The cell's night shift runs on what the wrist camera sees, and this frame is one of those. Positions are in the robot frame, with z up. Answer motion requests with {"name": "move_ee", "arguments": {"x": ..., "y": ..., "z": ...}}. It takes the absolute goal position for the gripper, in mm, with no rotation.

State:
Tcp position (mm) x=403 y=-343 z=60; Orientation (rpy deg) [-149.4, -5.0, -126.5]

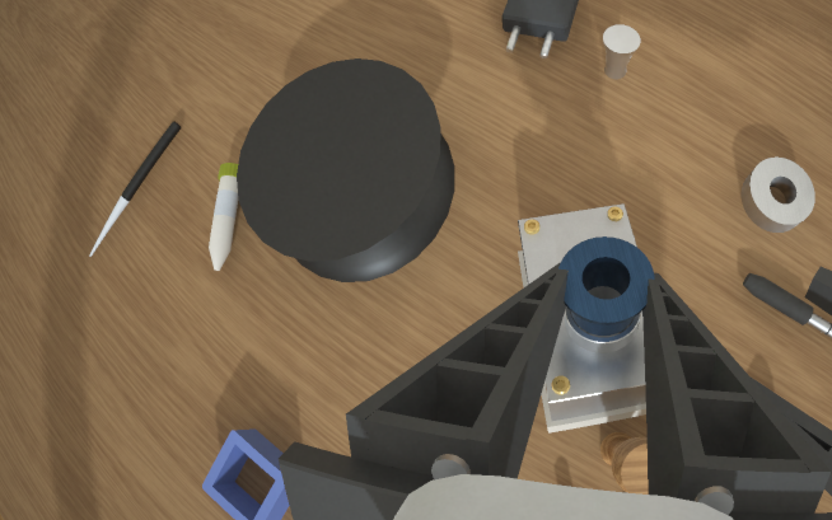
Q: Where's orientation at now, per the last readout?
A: [-149.4, -5.0, -126.5]
